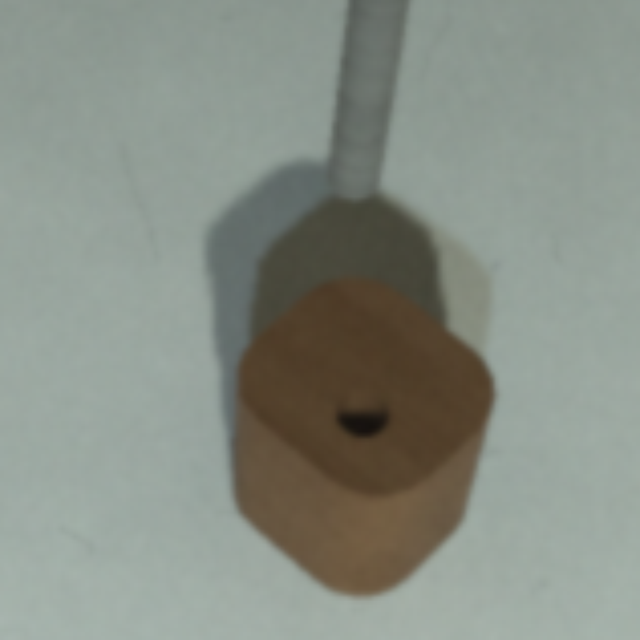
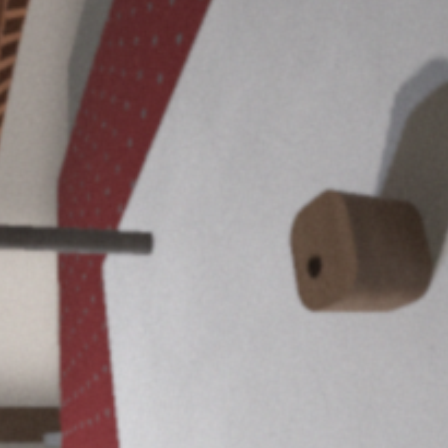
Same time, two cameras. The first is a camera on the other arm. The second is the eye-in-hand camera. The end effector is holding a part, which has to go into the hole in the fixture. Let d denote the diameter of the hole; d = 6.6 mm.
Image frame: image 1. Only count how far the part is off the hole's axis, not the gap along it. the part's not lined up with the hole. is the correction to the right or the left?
to the right
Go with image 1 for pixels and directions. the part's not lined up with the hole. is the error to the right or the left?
to the left
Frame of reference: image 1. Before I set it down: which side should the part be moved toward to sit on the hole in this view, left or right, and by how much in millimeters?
Right, 4.5 millimeters
